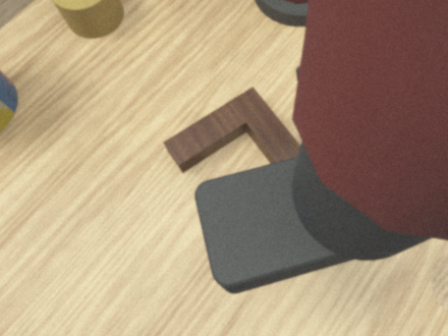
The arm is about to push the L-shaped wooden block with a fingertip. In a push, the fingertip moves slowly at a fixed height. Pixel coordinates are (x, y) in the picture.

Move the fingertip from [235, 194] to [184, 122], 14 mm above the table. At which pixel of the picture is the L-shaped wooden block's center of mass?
[248, 140]

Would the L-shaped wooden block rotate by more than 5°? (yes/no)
yes
